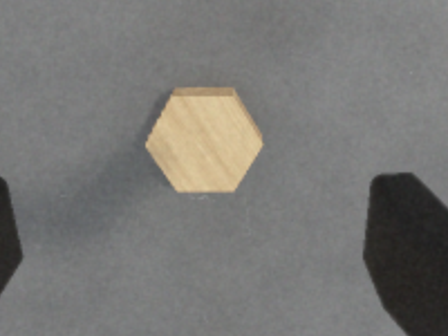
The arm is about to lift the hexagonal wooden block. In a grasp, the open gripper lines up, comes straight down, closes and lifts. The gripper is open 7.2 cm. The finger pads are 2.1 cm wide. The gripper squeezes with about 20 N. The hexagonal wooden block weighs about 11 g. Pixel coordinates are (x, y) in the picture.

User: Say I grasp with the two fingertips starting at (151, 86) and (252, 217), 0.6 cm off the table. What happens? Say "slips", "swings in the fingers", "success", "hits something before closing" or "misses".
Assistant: success
